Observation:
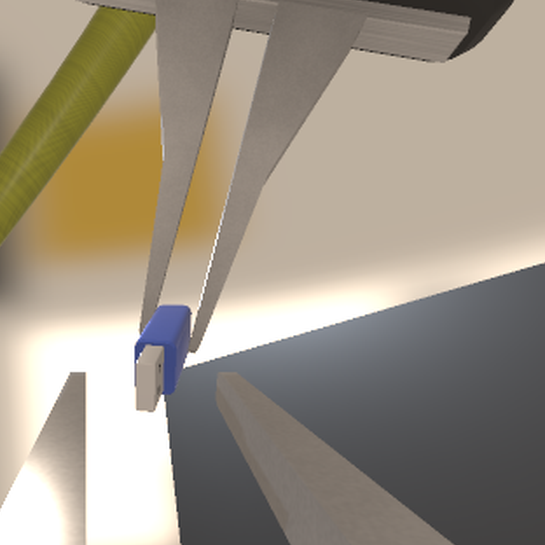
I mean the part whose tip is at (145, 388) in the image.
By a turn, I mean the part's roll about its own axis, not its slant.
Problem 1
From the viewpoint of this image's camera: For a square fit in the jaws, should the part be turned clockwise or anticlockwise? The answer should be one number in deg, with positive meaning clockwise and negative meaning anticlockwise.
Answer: 12
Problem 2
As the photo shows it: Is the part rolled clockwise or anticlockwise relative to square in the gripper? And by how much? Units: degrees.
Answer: anticlockwise, 12°
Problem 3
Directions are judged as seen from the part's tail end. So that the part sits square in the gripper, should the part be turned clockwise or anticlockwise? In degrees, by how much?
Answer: anticlockwise, 12°
